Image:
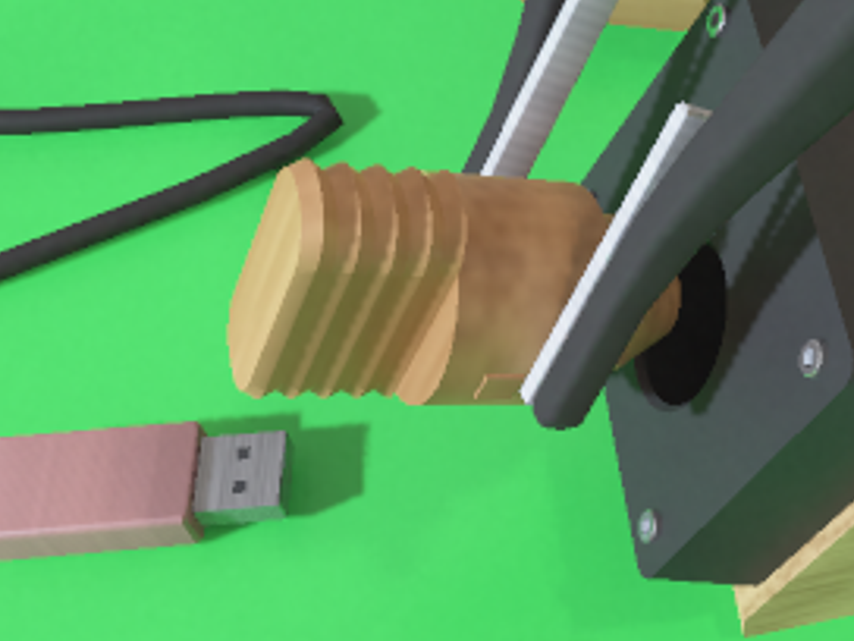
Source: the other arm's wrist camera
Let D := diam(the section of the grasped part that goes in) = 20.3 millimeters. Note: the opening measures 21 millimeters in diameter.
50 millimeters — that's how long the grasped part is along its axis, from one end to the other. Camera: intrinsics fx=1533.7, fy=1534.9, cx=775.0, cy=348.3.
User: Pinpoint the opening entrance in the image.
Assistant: [678, 322]

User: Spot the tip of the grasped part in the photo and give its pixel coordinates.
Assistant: [659, 296]

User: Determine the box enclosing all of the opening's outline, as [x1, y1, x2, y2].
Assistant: [636, 240, 722, 404]

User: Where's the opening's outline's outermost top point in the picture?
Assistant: [693, 240]

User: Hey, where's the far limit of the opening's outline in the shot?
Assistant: [639, 314]

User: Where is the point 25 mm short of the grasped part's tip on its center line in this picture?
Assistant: [476, 290]

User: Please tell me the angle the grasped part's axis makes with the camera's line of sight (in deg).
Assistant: 61

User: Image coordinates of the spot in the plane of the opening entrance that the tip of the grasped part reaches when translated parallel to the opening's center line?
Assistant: [664, 297]

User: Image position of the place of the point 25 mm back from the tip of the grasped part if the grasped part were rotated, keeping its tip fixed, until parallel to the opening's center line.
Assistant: [478, 261]

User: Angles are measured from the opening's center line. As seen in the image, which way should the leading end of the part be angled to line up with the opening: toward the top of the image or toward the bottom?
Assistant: bottom

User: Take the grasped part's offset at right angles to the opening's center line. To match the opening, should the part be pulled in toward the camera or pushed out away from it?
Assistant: Pulled in
